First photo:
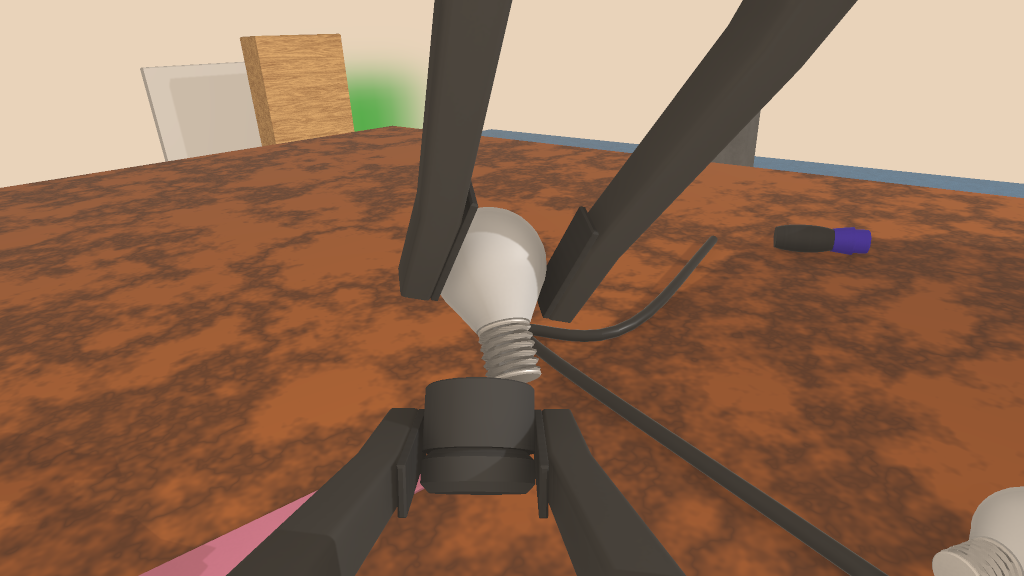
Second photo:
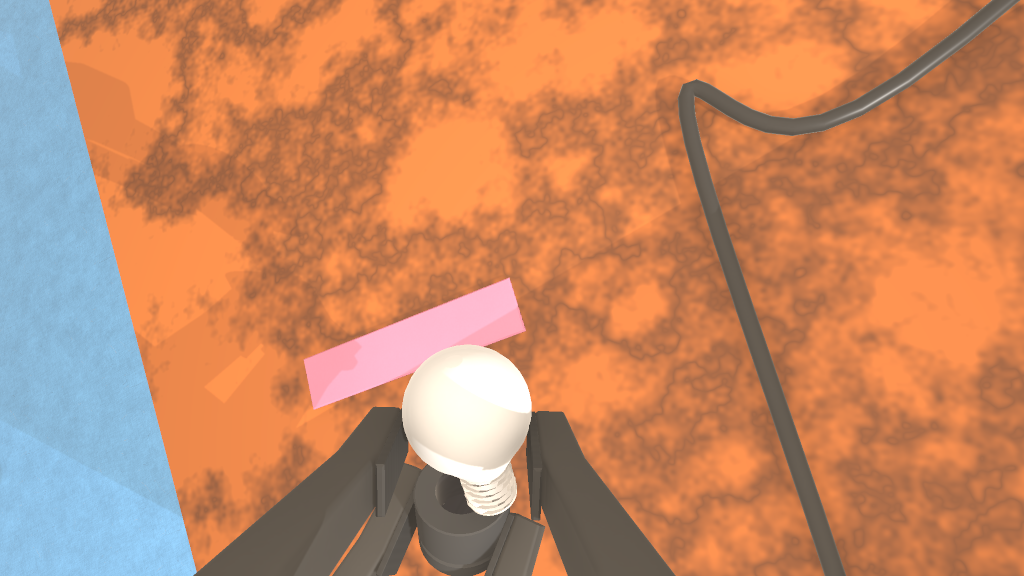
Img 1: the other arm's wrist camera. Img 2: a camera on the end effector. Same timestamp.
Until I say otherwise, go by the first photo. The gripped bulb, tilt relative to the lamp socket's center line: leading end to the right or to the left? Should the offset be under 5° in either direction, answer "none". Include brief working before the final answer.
Leading end at [515, 380]
30 mm back along its center line: [490, 270]
If it were straight, that would be at [515, 268]
The difference has a component of 24.6 px to the left
At about 3.78 px/mm, that's 24.6 / 3.78 = 6.5 mm
Its rear end leans asin(6.5 / 30) = 13° that way, so its leading end points to the right
Final answer: right
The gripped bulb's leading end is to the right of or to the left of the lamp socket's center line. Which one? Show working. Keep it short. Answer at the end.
Leading end at [515, 380], lamp socket at [480, 388]
Gap along the axis ≈ 2.1 mm
Pushed straight in, it lands at [515, 389]
Its miss has a component of 34.8 px to the right
Scale that way ≈ 4.1 px/mm
Offset = 34.8 / 4.1 = 8.5 mm
Final answer: right
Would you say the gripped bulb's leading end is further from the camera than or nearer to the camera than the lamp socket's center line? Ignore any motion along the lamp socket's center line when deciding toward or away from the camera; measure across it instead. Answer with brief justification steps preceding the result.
The first photo: leading end at [515, 380], lamp socket at [480, 388]
The second photo: leading end at [492, 494], lamp socket at [462, 489]
Let g be the gap along the axis, d the offset away from the first photo's camera, and s the offset to the right in the first photo
s ≈ 8.5 mm
In the first photo it looks 2.0 mm out along the axis: 0.98 g - 0.2 d + 0.01 s = 2.0
In the second photo it looks -1.7 mm out along the axis: 0.54 g + 0.73 d - 0.42 s = -1.7
Solving: g = 2.2 mm, d = 1.0 mm
Final answer: further
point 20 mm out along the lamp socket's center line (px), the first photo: [482, 310]
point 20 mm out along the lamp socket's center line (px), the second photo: [461, 443]
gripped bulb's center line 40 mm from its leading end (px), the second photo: [459, 383]
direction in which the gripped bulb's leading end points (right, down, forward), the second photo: [0.17, 0.82, 0.54]
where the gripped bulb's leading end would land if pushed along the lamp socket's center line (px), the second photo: [492, 498]
